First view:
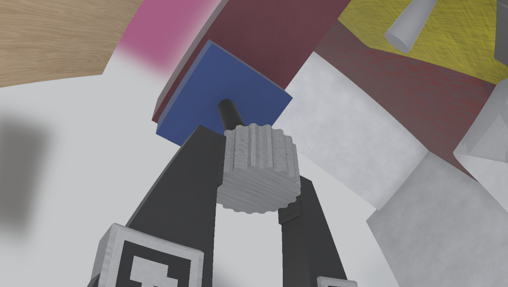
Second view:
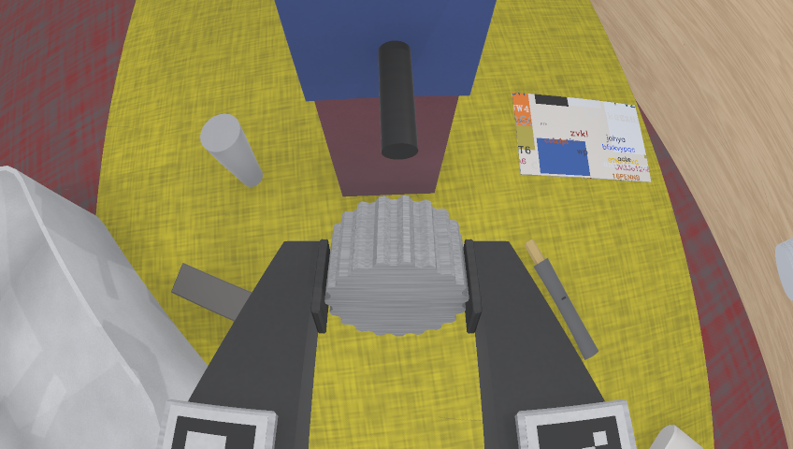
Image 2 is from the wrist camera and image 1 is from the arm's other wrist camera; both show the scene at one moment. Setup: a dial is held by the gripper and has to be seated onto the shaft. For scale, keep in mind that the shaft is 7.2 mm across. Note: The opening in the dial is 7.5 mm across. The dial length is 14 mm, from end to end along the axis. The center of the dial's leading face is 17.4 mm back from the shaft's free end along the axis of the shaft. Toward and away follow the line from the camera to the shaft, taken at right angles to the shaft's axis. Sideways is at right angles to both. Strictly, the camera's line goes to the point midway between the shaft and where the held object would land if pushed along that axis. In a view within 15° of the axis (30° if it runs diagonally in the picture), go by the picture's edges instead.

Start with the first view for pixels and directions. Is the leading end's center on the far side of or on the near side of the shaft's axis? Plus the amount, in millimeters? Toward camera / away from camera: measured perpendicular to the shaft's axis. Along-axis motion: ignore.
0.0 mm
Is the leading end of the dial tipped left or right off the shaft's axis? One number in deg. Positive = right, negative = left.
18.8
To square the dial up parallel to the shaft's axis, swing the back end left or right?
Right
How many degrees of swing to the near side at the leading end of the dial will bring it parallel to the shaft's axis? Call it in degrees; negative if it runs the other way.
-16.3
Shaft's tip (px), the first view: [236, 131]
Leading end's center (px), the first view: [254, 152]
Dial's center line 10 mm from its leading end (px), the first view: [254, 181]
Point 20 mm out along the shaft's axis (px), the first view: [248, 161]
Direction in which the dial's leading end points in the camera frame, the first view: [0.00, -0.75, 0.66]
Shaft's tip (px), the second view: [399, 151]
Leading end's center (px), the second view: [396, 241]
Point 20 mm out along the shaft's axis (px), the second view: [404, 252]
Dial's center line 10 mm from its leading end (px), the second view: [396, 286]
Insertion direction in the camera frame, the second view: [-0.04, -0.96, 0.29]
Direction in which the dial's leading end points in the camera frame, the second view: [0.00, -0.75, 0.66]
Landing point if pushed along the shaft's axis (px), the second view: [392, 156]
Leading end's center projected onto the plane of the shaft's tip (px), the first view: [243, 128]
